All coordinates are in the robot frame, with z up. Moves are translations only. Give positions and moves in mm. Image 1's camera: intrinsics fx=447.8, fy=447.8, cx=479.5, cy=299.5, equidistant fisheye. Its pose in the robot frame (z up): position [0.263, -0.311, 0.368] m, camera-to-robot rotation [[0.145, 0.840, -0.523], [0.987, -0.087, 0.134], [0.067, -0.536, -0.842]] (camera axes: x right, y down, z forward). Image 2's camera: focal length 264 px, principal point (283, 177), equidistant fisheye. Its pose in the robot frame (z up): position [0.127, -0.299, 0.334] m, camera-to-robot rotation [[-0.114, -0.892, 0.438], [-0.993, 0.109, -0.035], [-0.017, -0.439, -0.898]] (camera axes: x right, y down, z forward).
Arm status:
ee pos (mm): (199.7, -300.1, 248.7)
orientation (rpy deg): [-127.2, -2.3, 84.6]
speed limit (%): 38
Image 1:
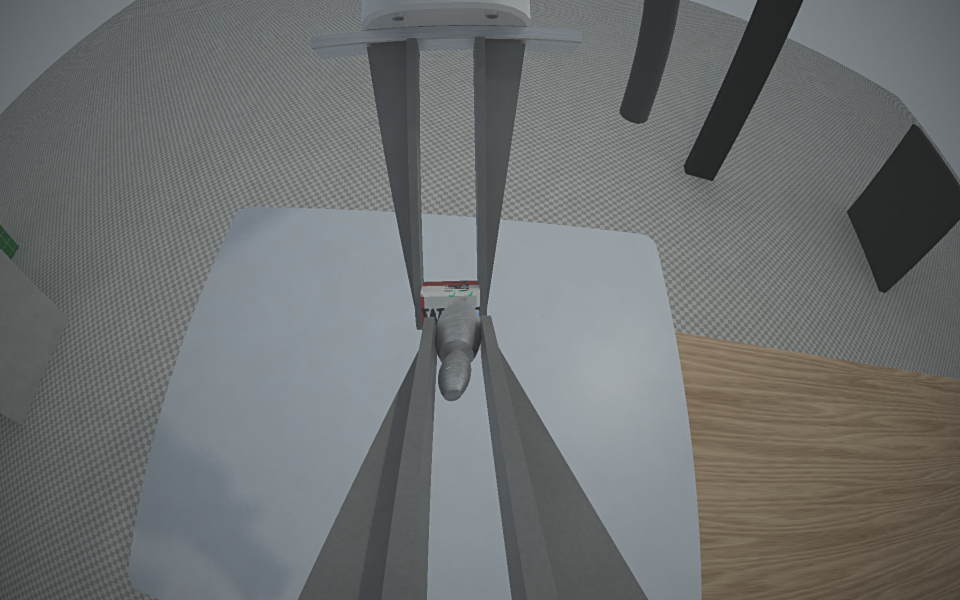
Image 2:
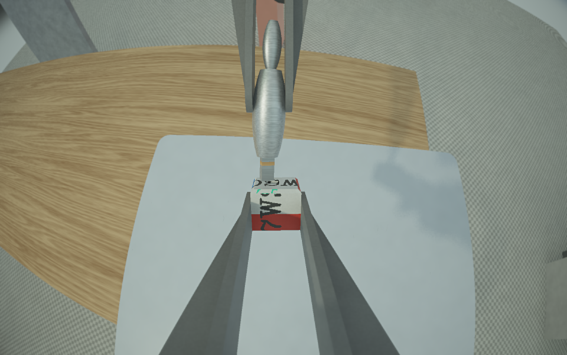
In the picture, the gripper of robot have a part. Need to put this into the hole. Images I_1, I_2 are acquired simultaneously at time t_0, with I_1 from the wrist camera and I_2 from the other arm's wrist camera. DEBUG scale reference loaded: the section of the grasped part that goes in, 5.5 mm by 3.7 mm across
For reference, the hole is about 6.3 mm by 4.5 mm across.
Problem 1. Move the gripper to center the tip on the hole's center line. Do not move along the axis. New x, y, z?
(205.1, -302.9, 242.6)
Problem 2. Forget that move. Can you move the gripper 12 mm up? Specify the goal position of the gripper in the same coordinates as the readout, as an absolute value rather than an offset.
(199.7, -300.1, 260.7)
